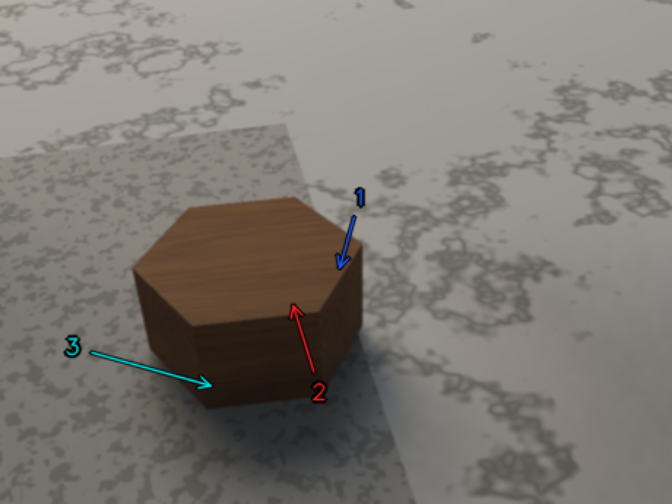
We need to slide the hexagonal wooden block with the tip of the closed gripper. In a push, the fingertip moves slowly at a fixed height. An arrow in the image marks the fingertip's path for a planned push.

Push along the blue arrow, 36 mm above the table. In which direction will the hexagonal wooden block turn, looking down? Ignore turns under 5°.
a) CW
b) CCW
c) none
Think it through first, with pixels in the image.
The push goes from [354, 216] to [339, 267].
In the image, it goes mostly down.
The center of mass is at [252, 297]. Projected to the push's height, it's at [249, 267].
The push's line passes right of the center of mass.
Pushing down, right of the center of mass, turns it clockwise.
Answer: a
